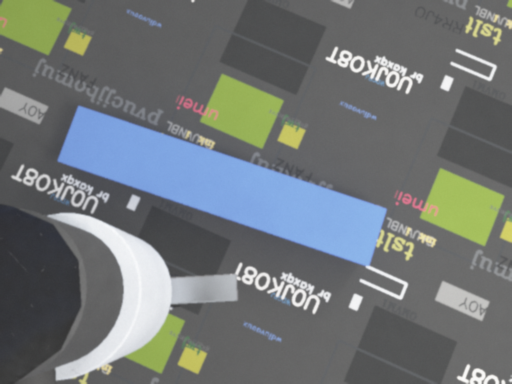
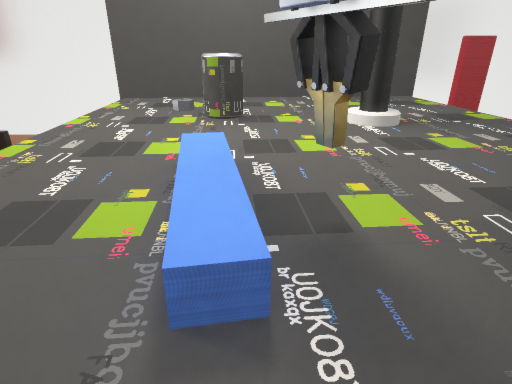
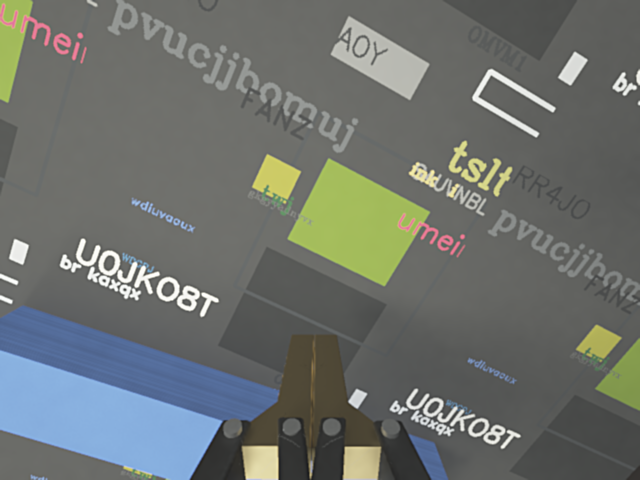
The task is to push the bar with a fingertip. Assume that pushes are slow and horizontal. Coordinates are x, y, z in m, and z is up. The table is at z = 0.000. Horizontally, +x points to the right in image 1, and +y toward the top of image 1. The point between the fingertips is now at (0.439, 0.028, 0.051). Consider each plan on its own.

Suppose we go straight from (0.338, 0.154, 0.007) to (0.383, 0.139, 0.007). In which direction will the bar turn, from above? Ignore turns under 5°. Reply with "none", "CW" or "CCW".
none

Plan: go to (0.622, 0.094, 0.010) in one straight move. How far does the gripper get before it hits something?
About 0.093 m

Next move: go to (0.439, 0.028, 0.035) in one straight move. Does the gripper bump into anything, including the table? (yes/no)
no
